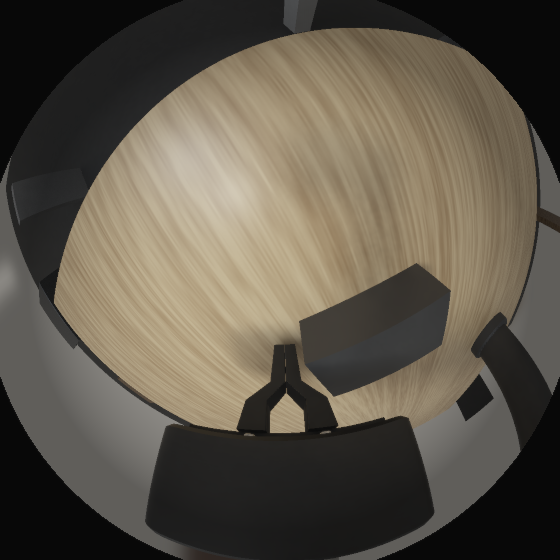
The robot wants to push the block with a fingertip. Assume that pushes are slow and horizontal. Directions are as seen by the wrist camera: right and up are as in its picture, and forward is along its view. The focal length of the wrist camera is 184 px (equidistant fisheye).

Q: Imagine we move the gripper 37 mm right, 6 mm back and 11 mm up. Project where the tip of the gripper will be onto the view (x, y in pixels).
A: [336, 338]

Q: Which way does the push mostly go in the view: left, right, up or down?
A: right

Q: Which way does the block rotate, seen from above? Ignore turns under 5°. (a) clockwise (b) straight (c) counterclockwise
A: b
